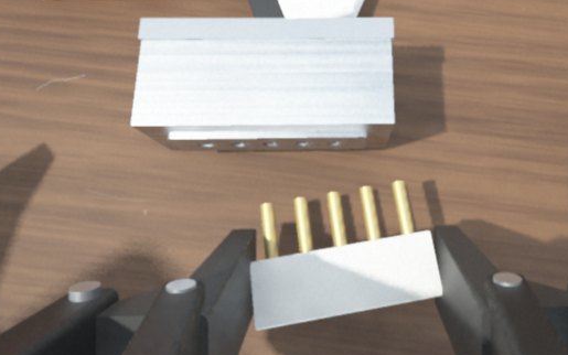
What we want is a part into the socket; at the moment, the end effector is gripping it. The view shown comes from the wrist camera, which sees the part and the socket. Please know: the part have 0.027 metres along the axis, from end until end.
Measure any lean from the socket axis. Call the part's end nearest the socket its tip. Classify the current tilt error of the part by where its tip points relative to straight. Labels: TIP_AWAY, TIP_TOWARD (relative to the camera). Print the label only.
TIP_AWAY
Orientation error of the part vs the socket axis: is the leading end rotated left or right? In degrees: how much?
left, 8°
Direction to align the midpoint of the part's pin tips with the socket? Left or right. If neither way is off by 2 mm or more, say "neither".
left
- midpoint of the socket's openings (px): [271, 144]
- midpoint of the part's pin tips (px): [333, 193]
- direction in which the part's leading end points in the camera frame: [-0.17, -0.91, 0.38]
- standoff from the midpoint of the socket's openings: 1.23 cm
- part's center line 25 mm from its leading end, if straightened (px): [333, 305]
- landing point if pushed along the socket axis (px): [333, 143]
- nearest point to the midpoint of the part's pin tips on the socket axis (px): [269, 194]
